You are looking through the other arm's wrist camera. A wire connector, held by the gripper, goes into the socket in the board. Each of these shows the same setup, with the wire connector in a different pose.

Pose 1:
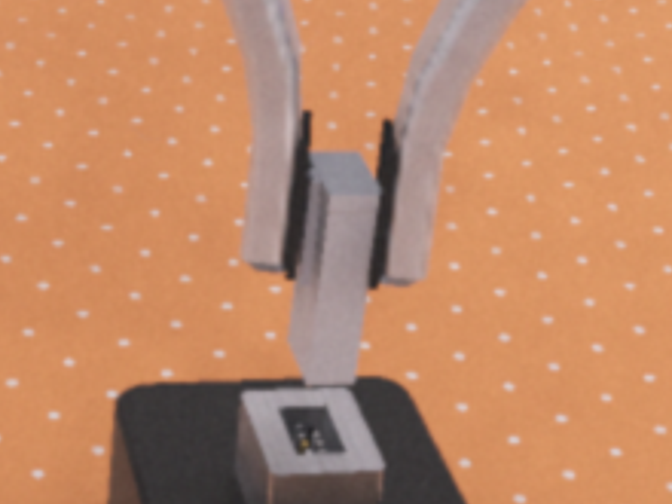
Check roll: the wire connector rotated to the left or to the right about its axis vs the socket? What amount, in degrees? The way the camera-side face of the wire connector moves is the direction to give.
0°

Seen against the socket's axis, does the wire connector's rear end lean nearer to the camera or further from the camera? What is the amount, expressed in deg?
0°

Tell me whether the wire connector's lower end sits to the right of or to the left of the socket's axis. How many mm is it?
0.0 mm

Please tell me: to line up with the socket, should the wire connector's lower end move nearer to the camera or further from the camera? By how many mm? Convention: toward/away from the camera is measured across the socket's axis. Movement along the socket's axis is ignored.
0.0 mm
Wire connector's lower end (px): [320, 363]
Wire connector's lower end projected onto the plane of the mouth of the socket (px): [311, 429]

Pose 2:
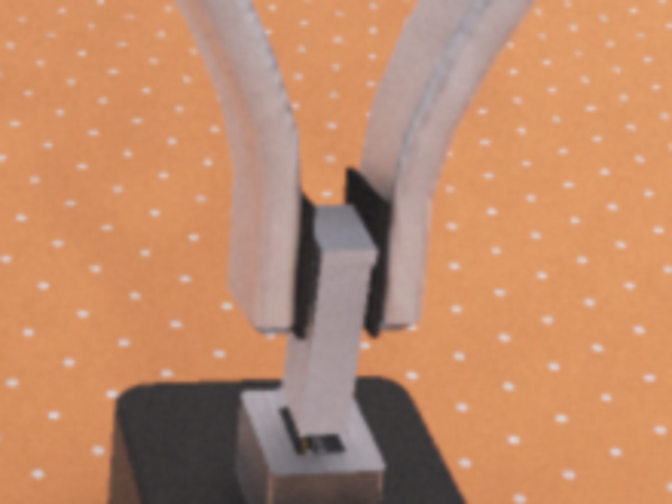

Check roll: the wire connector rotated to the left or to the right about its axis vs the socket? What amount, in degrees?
0°

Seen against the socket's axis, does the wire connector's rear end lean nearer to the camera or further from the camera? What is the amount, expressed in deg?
0°

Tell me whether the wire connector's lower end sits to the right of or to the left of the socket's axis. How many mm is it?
0.0 mm

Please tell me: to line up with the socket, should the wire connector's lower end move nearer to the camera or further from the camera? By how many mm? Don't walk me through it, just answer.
0.0 mm
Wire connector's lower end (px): [313, 412]
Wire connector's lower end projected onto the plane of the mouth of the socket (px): [311, 429]

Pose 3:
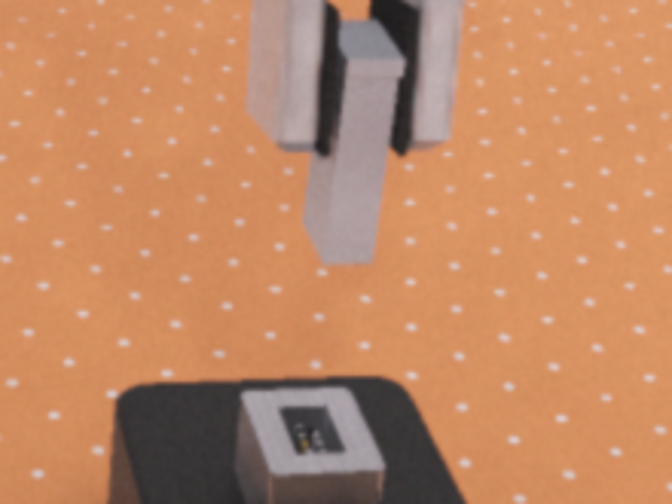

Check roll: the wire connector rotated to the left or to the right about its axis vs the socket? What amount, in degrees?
0°

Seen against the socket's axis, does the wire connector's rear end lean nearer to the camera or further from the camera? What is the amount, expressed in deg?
0°

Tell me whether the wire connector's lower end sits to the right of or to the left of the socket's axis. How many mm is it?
Right, 0.1 mm

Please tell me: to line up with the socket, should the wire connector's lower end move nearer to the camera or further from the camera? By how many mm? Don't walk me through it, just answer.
Nearer, 0.2 mm
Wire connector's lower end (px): [336, 244]
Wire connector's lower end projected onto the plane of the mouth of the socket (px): [312, 429]

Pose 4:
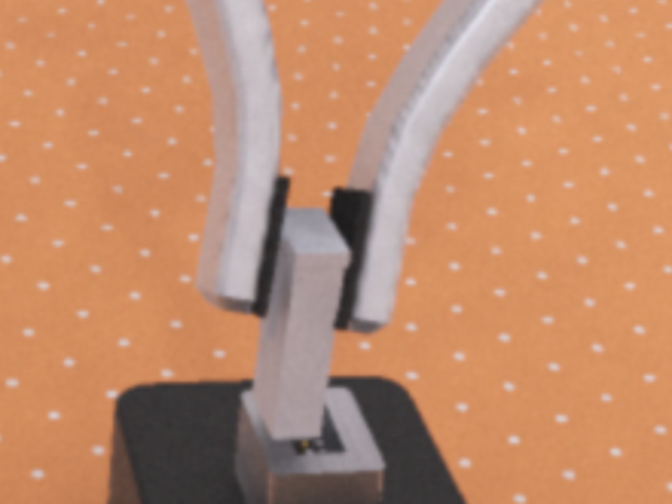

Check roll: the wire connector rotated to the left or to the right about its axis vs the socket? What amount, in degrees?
Right, 2°

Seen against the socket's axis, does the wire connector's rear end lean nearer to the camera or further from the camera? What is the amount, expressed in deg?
Further, 1°

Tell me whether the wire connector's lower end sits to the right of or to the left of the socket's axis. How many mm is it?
Left, 3.7 mm

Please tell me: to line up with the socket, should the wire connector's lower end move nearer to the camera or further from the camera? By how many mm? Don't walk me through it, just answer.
Further, 1.6 mm
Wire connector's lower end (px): [285, 416]
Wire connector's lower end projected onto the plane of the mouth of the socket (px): [283, 432]

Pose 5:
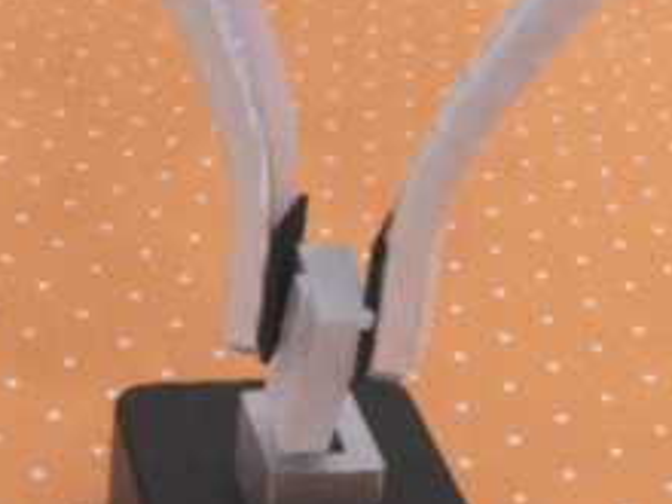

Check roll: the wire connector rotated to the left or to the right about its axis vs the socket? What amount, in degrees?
Right, 1°

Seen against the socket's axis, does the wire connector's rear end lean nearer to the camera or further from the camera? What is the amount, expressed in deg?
Nearer, 18°

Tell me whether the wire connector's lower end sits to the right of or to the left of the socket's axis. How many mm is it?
Left, 2.4 mm

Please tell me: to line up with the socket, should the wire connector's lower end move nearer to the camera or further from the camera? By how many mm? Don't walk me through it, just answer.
Further, 1.3 mm
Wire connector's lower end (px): [295, 421]
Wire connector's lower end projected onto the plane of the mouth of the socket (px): [293, 432]

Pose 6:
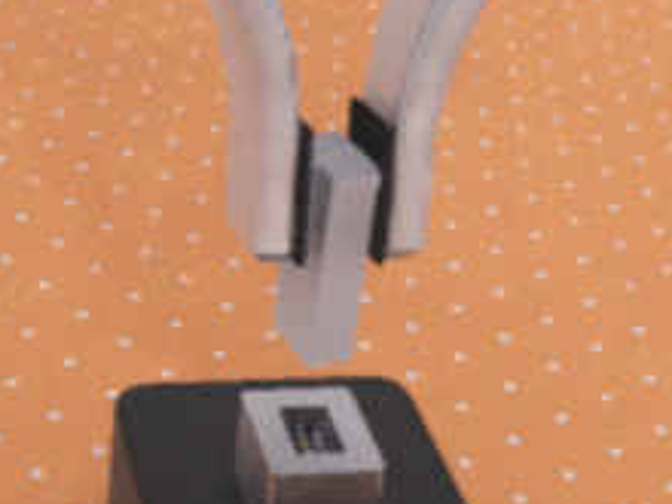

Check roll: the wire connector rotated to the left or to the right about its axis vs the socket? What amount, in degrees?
Right, 13°

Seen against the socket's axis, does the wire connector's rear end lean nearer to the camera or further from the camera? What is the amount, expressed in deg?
Nearer, 1°

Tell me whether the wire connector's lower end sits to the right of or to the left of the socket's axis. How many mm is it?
Left, 1.5 mm

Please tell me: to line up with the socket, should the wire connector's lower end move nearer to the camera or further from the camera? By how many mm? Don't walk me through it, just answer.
Nearer, 3.2 mm
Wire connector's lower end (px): [311, 343]
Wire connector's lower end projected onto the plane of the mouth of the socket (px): [302, 415]

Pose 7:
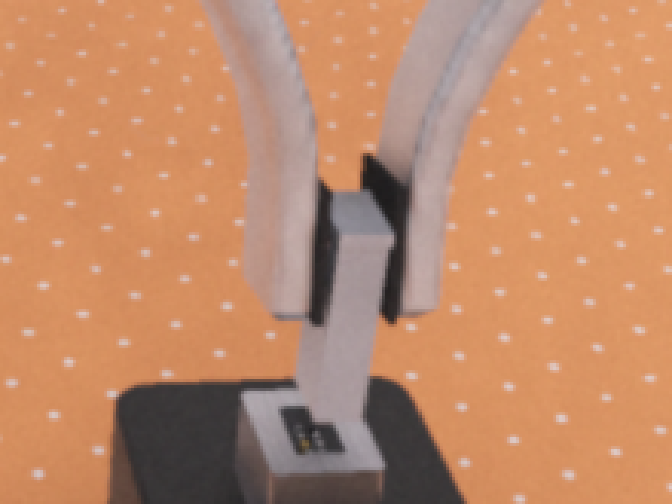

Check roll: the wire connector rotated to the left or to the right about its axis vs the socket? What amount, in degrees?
0°

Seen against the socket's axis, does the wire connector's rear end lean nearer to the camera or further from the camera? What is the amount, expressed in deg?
Further, 1°

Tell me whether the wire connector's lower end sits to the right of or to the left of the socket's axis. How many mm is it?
Right, 1.6 mm

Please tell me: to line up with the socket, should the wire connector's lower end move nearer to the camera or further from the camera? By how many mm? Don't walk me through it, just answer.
Further, 0.2 mm
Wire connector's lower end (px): [327, 401]
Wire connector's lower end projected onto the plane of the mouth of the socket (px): [323, 432]

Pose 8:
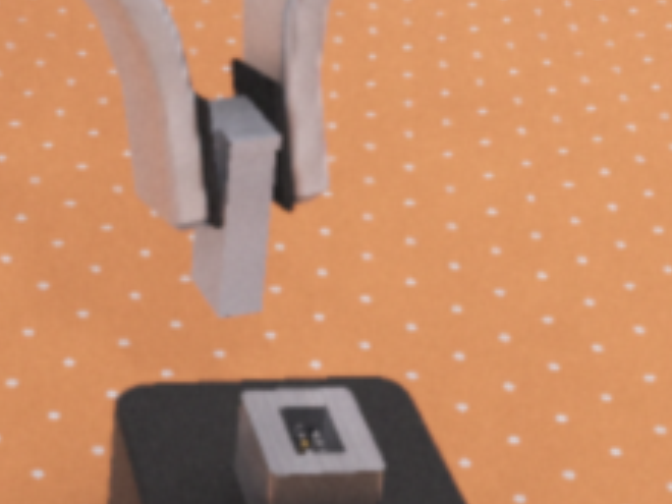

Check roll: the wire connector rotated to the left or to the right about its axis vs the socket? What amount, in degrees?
Right, 10°

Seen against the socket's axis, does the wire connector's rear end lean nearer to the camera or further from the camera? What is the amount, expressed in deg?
Nearer, 3°

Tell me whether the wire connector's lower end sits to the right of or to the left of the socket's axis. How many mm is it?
Left, 13.9 mm

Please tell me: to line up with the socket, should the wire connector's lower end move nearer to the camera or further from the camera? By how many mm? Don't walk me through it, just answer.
Nearer, 18.9 mm
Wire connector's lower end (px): [226, 296]
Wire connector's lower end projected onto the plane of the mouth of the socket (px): [221, 346]
